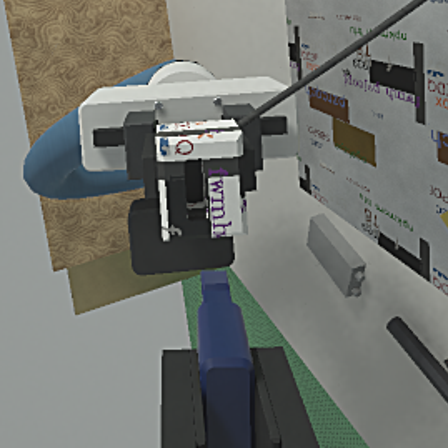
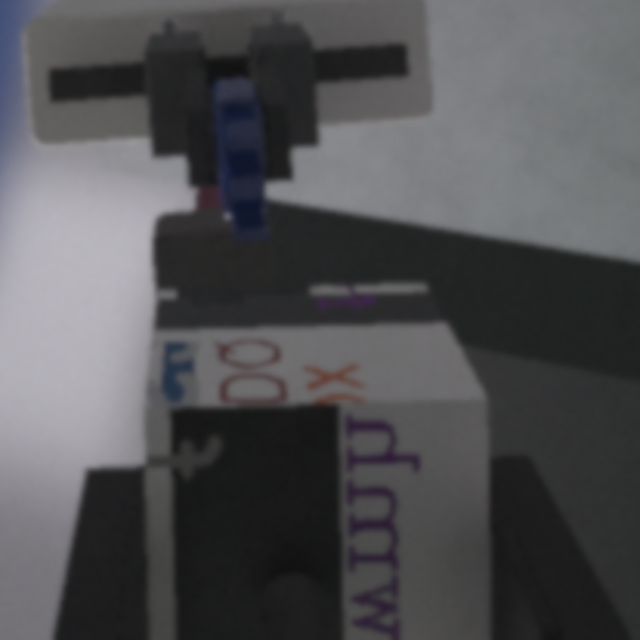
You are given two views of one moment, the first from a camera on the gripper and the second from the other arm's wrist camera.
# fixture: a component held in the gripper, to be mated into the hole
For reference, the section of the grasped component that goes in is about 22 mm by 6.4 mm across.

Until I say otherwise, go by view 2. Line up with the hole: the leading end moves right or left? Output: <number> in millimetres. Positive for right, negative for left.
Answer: -1.4

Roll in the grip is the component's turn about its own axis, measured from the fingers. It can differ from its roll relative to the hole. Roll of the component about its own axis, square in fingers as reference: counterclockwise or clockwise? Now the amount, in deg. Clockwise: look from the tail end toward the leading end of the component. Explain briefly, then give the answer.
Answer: Across its leading end, its midline runs from (231, 190) to (265, 188)
Square in the fingers, that would run from (231, 190) to (265, 188)
So it's rolled about 0°
So: 0°

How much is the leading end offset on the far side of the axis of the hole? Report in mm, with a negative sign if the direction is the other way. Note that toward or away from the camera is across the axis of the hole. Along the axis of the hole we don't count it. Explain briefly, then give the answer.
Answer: Leading end at (248, 189), hole at (271, 433)
Gap along the axis ≈ 54.8 mm
Pushed straight in, it lands at (272, 355)
Its miss has a component of 77.5 px towards the camera
Scale that way ≈ 7.89 px/mm
Offset = 77.5 / 7.89 = 9.8 mm
So: -9.8

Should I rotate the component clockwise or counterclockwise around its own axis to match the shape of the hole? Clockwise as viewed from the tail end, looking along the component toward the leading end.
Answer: counterclockwise
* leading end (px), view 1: (214, 309)
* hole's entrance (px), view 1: (196, 189)
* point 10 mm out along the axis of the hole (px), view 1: (197, 200)
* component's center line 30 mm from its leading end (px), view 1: (226, 412)
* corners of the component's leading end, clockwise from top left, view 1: (200, 270), (226, 270), (227, 347), (201, 347)
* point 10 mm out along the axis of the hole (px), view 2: (265, 384)
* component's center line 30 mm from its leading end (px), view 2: (237, 139)
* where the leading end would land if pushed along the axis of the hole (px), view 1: (198, 216)
